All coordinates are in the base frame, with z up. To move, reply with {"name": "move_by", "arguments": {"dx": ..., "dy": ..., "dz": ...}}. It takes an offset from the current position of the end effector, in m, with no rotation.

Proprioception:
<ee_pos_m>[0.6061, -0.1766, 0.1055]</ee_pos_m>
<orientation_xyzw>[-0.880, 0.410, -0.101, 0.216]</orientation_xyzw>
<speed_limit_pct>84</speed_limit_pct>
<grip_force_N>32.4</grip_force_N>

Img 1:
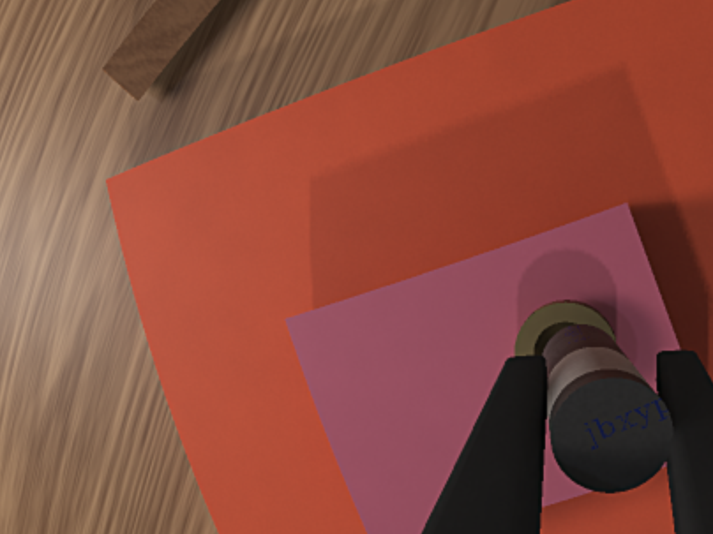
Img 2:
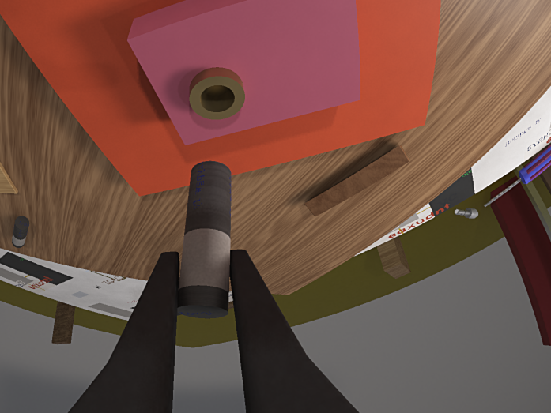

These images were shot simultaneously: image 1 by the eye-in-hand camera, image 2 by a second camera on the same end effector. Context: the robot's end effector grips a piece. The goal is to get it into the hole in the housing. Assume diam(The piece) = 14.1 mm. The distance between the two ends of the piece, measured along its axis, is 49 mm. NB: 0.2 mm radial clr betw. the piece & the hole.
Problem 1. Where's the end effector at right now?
[0.6061, -0.1766, 0.1055]
